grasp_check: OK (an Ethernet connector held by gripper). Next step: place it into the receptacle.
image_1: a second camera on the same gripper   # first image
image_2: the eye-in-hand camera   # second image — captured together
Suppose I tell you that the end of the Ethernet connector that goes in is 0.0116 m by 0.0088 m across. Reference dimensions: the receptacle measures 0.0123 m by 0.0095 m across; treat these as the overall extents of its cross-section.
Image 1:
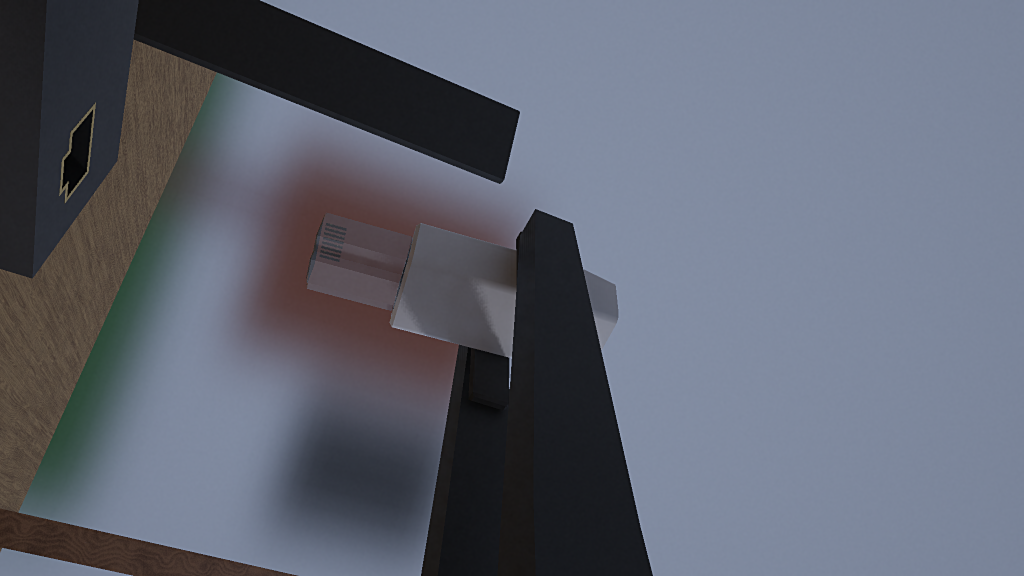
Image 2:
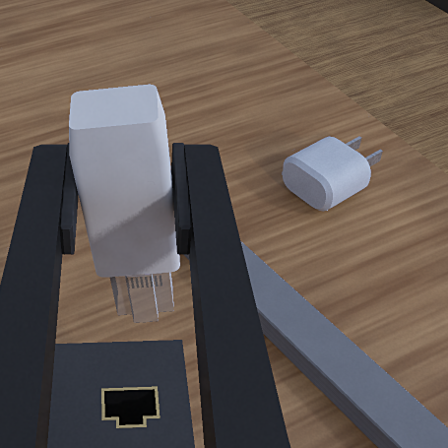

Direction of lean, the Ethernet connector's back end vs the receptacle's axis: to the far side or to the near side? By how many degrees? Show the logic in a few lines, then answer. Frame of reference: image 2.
If it were straight, the Ethernet connector would be seen about 40° from end-on
It's seen about 38° from end-on
Its back end leans 40 - 38 = 2° to the near side, so its tip points to the far side
Answer: Near side, 2°

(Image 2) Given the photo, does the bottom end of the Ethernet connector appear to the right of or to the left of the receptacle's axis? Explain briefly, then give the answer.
Tip at (145, 301), receptacle at (130, 403)
Gap along the axis ≈ 37.3 mm
Pushed straight in, it lands at (142, 402)
Its miss has a component of 12.8 px right
Scale that way ≈ 4.17 px/mm
Offset = 12.8 / 4.17 = 3.1 mm
Answer: Right

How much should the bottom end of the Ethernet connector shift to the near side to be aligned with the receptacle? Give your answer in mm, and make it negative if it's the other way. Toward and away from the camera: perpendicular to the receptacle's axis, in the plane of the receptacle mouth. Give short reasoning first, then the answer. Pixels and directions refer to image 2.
Image 2: tip at (145, 301), receptacle at (130, 403)
Image 1: tip at (315, 250), receptacle at (79, 153)
Let g be the gap along the axis, d the offset away from image 2's camera, and s the offset to the right in image 2
s ≈ 3.1 mm
In image 2 it looks 20.4 mm out along the axis: 0.54 g + 0.84 d - 0.01 s = 20.4
In image 1 it looks 36.6 mm out along the axis: 0.97 g + 0.2 d + 0.15 s = 36.6
Solving: g = 37.2 mm, d = 0.4 mm
Answer: 0.4

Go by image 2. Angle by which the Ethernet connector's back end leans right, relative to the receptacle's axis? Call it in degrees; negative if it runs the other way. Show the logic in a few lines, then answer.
Tip at (145, 301)
50 mm back along its center line: (114, 113)
If it were straight, that would be at (150, 104)
The difference has a component of 35.9 px left
At about 6.07 px/mm, that's 35.9 / 6.07 = 5.9 mm
Its back end leans asin(5.9 / 50) = 7° that way, so its tip points right
Answer: -7
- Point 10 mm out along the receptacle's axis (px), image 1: (148, 177)
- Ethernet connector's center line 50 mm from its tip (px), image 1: (594, 326)
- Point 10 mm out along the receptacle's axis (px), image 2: (130, 378)
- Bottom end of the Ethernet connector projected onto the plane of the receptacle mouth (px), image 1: (78, 169)
